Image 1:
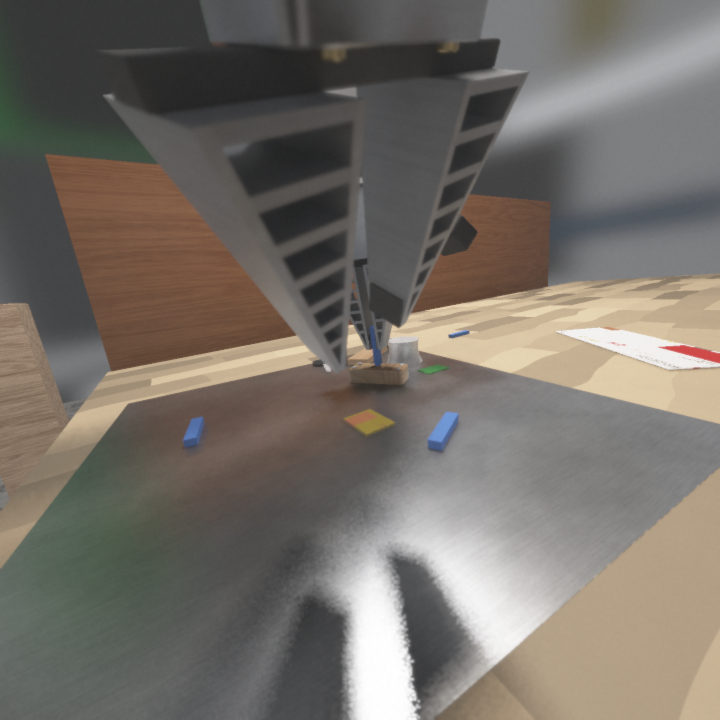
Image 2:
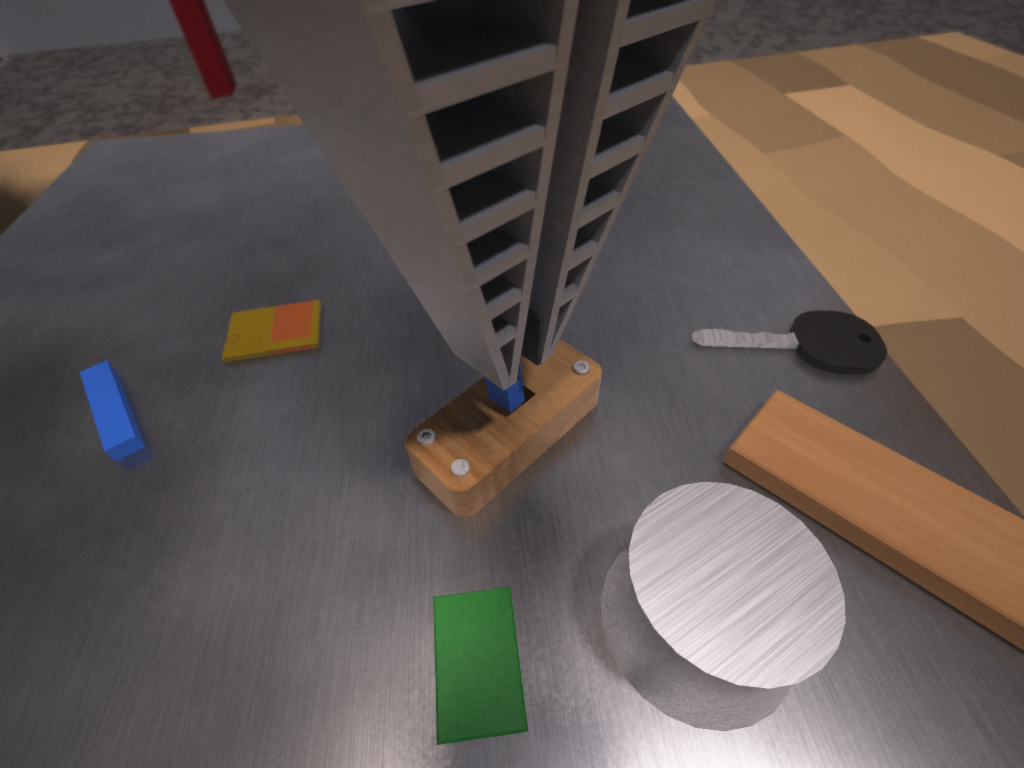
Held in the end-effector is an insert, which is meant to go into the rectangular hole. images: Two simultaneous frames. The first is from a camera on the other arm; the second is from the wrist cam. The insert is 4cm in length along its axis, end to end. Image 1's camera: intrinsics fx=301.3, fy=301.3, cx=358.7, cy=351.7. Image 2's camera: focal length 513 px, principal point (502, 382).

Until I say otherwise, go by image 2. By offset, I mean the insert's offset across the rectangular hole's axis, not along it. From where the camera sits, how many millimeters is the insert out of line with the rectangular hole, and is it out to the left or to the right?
3.2 mm, to the left

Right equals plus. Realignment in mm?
3.2 mm

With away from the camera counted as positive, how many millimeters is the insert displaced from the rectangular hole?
-4.5 mm

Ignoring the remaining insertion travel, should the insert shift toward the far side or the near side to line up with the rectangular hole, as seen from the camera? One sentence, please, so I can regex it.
It should shift toward the far side.

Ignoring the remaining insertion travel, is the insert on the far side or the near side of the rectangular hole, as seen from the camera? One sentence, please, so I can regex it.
It is on the near side.
